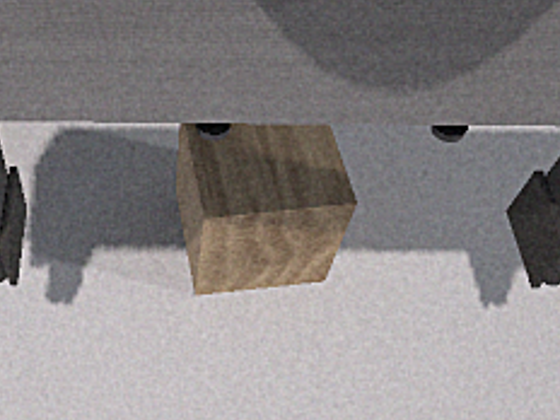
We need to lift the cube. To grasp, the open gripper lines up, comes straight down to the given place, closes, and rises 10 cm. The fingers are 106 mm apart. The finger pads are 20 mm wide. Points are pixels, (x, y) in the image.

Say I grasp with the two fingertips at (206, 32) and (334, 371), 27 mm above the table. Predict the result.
It's held firmly, and lifts cleanly.
